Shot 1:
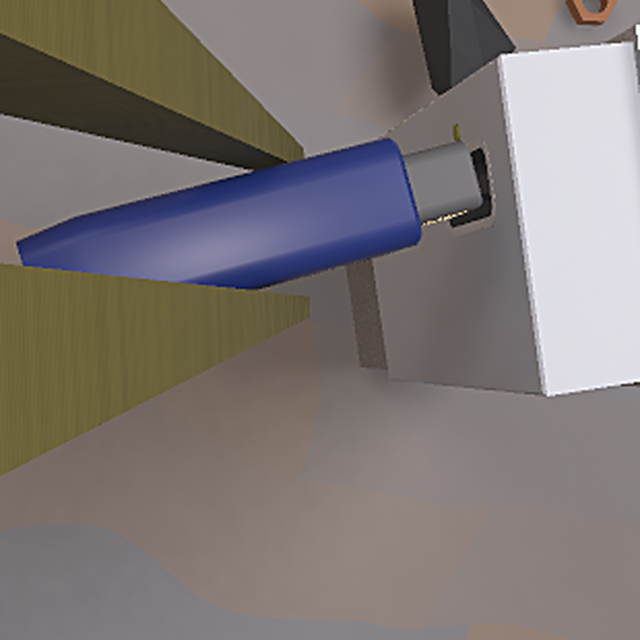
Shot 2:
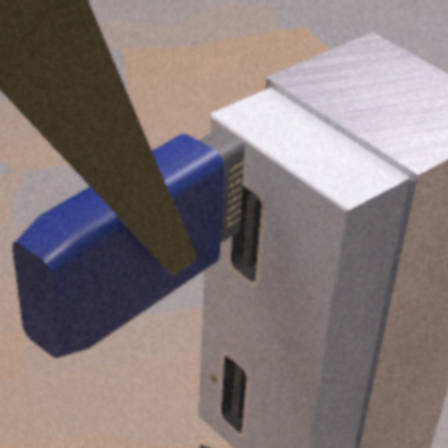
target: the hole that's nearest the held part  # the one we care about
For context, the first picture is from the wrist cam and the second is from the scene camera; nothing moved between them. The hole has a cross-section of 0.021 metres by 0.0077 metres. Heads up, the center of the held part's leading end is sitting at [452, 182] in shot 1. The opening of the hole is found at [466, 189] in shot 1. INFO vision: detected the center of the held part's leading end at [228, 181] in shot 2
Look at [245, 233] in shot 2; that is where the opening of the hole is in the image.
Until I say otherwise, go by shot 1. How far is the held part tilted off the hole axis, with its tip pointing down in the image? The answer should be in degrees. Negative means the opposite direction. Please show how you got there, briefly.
Tip at [452, 182]
30 mm back along its center line: [181, 253]
If it were straight, that would be at [172, 215]
The difference has a component of 38.5 px down in the image
At about 9.8 px/mm, that's 38.5 / 9.8 = 3.9 mm
Its back end leans asin(3.9 / 30) = 7° that way, so its tip points up in the image
Answer: -7
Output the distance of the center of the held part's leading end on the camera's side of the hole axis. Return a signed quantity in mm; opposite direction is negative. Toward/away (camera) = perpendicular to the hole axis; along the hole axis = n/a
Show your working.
Shot 1: tip at [452, 182], hole at [466, 189]
Shot 2: tip at [228, 181], hole at [245, 233]
Let g be the gap along the axis, d the offset away from shot 1's camera, and s the offset downward in shot 1
s ≈ -1.0 mm
In shot 1 it looks 1.4 mm out along the axis: 0.97 g + 0.26 d = 1.4
In shot 2 it looks -9.7 mm across the axis (down is positive): 0.62 d + 0.79 s = -9.7
Solving: g = 5.3 mm, d = -14.4 mm
Answer: 14.4
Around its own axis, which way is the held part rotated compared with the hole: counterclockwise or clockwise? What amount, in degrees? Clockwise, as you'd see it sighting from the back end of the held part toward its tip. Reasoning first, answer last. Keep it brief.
Across its tip, its midline runs from [443, 150] to [461, 213]
Matched to the hole, that would run from [443, 150] to [461, 214]
So it's rolled about 0°
Answer: 0 degrees
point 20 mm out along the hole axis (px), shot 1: [298, 210]
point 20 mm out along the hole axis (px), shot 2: [163, 275]
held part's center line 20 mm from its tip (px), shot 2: [149, 231]
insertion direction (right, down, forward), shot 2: [0.78, -0.44, 0.44]
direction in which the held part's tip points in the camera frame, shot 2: [0.69, -0.51, 0.51]
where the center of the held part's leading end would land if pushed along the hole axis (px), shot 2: [250, 171]
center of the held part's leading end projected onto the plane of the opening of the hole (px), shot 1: [498, 176]
